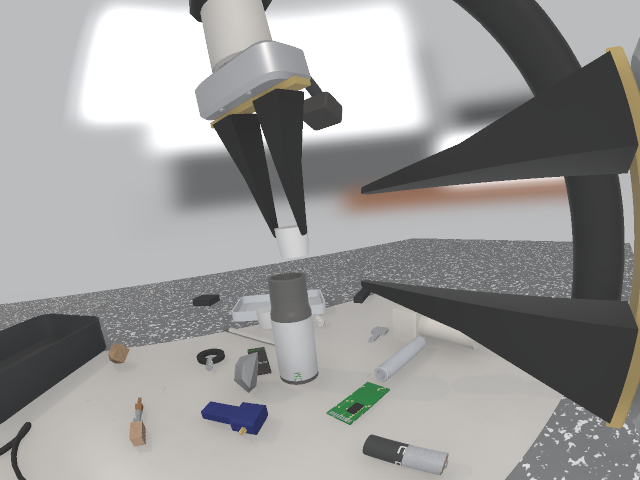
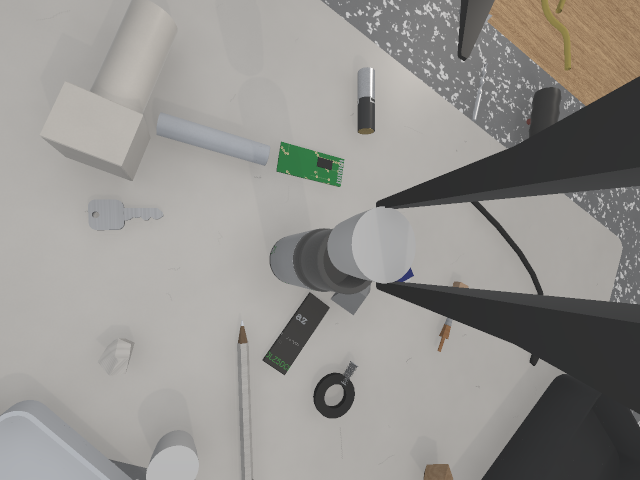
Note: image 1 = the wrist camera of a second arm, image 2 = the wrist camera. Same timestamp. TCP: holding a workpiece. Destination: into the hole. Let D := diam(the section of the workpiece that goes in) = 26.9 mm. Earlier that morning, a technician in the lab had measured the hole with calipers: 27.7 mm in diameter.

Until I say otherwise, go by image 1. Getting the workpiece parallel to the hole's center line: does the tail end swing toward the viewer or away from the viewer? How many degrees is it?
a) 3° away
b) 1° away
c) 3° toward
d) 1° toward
a

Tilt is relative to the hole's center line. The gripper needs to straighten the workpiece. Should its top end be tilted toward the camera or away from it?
away

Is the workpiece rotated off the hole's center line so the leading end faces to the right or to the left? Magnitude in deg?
2° right

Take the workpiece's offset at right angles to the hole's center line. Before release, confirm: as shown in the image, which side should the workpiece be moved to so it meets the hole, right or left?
Left

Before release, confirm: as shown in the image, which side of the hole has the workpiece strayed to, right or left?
Right

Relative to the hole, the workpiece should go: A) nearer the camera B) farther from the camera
A
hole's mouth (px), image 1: (286, 276)
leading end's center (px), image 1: (294, 255)
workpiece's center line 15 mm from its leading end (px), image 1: (292, 238)
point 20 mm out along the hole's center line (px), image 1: (284, 253)
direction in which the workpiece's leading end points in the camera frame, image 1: [0.13, 0.98, 0.12]
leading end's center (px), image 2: (352, 247)
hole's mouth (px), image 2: (349, 260)
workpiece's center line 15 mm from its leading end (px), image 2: (370, 245)
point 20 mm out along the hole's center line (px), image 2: (369, 260)
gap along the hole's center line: 17.7 mm
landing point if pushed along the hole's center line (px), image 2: (336, 248)
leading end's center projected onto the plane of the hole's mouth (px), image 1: (296, 275)

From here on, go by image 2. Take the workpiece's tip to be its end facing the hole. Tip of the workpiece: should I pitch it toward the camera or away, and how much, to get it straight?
Away, 3°

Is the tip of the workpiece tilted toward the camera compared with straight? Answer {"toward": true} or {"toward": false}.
{"toward": true}

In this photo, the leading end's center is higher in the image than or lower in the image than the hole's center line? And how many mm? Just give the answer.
6.0 mm higher

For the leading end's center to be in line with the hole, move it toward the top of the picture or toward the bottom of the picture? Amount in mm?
6.0 mm down
